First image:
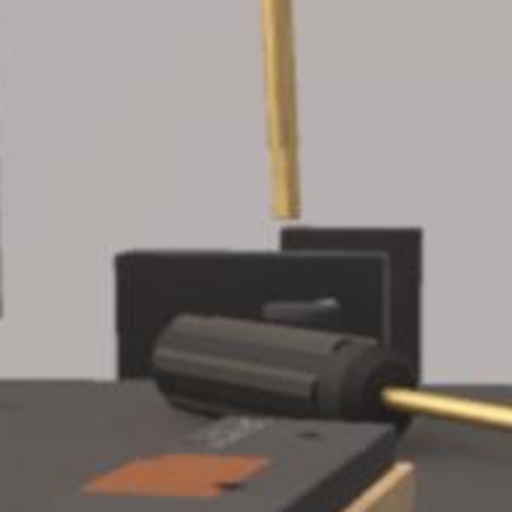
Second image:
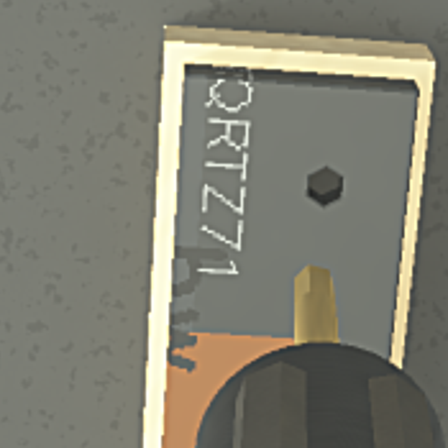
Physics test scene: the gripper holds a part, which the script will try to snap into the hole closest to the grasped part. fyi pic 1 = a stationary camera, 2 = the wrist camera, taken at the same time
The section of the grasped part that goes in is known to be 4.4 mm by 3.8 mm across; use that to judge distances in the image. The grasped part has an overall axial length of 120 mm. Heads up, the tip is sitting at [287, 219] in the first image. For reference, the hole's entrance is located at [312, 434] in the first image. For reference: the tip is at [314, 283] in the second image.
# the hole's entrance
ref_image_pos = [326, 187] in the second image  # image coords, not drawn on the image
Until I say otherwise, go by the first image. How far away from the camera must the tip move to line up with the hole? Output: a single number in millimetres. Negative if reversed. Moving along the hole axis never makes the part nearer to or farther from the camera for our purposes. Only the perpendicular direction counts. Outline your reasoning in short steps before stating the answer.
The first image: tip at [287, 219], hole at [312, 434]
The second image: tip at [314, 283], hole at [326, 187]
Let g be the gap along the axis, d the offset away from the first image's camera, and s the offset to the right in the first image
s ≈ -3.6 mm
In the first image it looks 30.7 mm out along the axis: 0.98 g + 0.18 d = 30.7
In the second image it looks 9.3 mm out along the axis: 0.26 g - 0.97 d + 0.04 s = 9.3
Solving: g = 31.6 mm, d = -1.3 mm
Final answer: +1.3
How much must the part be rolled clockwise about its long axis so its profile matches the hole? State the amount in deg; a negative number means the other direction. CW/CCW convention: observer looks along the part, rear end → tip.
+20
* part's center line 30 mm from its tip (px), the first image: [276, 3]
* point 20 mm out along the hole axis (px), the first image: [312, 299]
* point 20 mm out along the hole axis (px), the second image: [337, 233]
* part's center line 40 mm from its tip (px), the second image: [318, 415]
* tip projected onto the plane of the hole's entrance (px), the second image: [298, 204]
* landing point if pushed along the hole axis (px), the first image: [287, 436]
